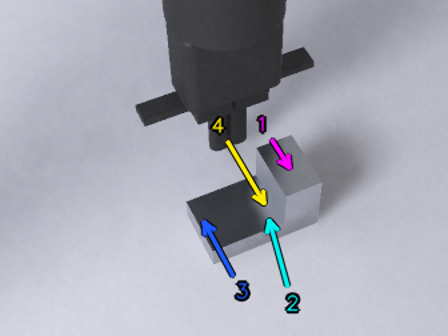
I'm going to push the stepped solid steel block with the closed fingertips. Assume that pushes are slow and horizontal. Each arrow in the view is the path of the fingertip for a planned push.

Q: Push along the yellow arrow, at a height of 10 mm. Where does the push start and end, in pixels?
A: From (228, 142) to (264, 203)

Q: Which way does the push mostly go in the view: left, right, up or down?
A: down

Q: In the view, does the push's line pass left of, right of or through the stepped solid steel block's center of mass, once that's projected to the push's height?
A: Through it

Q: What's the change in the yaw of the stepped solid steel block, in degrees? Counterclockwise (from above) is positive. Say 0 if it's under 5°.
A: 0
